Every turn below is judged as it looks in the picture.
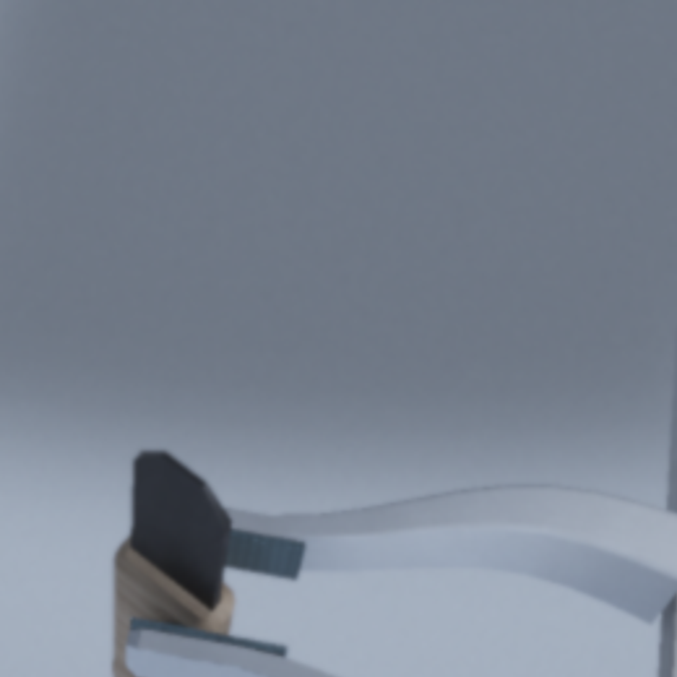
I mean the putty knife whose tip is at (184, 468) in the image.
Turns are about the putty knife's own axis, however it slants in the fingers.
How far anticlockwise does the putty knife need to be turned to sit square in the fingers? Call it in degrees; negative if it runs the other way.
28

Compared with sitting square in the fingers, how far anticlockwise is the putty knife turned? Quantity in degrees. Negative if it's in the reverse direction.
-28
